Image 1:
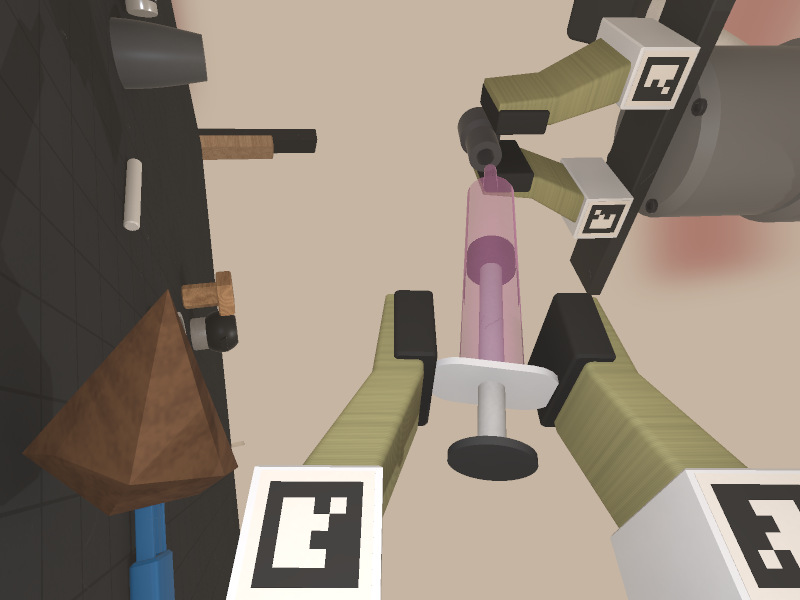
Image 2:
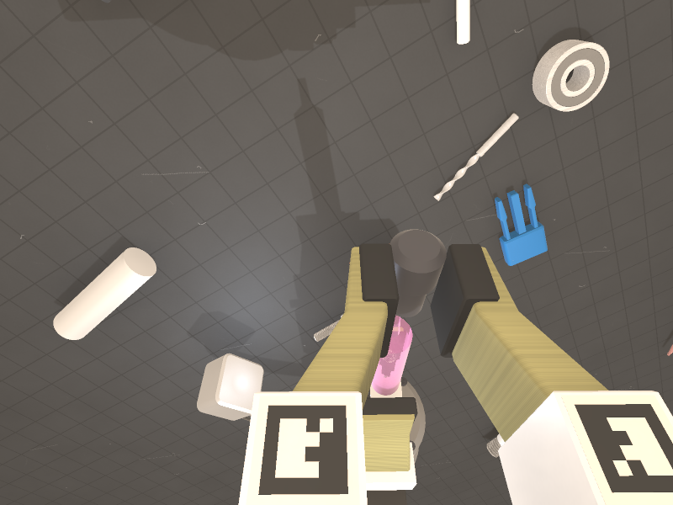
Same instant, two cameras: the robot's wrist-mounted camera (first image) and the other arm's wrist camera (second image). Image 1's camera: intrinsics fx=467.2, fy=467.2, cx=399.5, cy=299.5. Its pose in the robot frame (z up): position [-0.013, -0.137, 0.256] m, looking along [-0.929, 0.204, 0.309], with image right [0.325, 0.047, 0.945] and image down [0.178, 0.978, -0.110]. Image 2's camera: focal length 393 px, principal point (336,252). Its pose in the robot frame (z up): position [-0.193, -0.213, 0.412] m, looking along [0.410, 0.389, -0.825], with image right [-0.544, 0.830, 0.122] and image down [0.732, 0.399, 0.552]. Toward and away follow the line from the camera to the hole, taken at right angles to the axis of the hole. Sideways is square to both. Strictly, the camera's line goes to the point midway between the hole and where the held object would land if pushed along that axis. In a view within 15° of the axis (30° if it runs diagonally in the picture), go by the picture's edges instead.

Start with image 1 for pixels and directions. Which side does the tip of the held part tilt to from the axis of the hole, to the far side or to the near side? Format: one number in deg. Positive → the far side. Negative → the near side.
-1
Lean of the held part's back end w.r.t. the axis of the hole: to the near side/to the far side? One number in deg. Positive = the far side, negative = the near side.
1
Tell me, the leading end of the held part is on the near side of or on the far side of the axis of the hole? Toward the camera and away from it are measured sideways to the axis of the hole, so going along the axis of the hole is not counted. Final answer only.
near side
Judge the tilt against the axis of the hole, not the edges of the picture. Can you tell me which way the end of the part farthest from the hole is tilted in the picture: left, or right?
Left
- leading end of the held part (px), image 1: (490,169)
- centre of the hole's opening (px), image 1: (485,157)
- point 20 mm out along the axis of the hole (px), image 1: (495,191)
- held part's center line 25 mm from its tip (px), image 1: (490,223)
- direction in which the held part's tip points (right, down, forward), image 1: [0.12, -0.75, 0.65]
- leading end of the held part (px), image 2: (394,318)
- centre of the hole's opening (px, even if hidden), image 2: (404,301)
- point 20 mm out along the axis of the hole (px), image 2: (394,335)
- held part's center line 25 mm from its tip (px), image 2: (390,346)
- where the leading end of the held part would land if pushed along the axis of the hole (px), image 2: (399,300)
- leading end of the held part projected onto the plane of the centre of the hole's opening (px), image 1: (485,153)
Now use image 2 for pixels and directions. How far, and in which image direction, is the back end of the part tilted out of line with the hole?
2° to the right
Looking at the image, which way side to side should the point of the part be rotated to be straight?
Right
